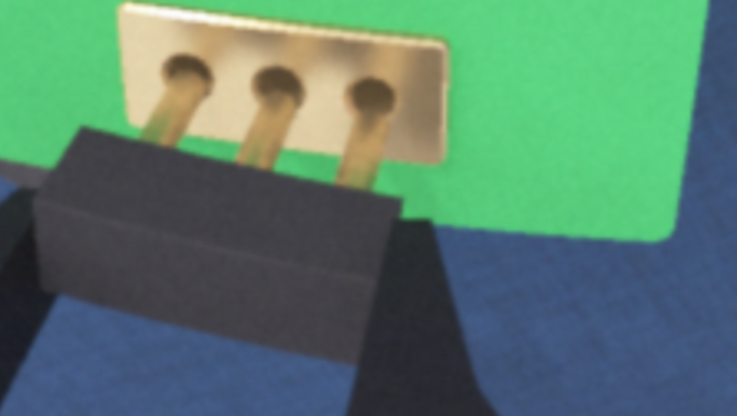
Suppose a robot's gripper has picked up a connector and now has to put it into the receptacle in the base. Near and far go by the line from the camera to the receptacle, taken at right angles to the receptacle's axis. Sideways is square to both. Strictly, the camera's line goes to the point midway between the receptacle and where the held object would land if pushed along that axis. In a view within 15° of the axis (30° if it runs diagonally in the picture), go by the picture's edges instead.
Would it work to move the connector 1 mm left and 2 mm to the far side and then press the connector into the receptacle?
No. That move goes the wrong way. Twist the connector 5.9° counterclockwise, as seen from its rear end. Shift the connector 1 mm left and 2 mm to the near side. Then slide it straight in.
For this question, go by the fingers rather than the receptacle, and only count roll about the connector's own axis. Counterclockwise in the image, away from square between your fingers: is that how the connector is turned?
No
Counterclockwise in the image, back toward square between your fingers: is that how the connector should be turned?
Yes
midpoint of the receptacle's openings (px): [278, 89]
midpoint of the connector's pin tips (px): [278, 106]
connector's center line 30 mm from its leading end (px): [216, 254]
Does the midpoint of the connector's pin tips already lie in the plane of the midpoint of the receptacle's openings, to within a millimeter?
yes
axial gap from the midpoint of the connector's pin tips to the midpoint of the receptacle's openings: 0 mm
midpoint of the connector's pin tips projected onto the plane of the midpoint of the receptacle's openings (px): [279, 106]
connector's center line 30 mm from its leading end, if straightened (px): [216, 254]
